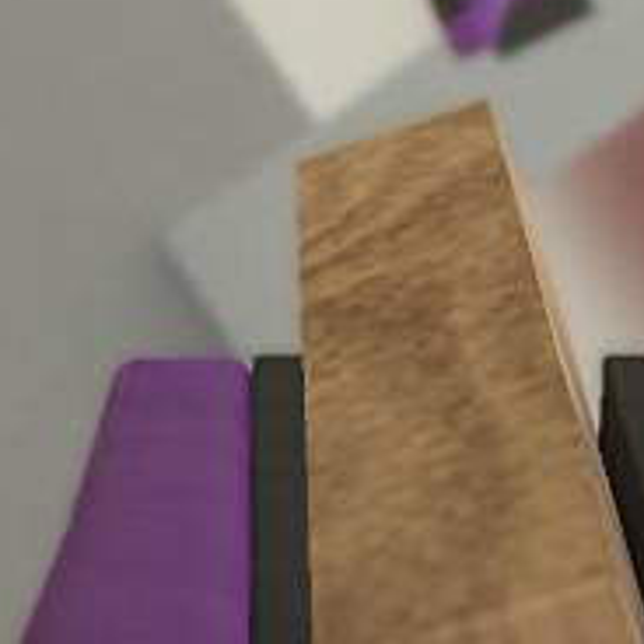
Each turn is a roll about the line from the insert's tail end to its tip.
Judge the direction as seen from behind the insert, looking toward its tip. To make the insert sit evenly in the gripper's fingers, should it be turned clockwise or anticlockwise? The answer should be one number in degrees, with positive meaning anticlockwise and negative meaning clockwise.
-20

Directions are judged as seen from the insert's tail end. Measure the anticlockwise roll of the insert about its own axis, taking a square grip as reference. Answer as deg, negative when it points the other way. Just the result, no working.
20

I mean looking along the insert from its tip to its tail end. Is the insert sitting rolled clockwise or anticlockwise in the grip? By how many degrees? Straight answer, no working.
20 degrees clockwise
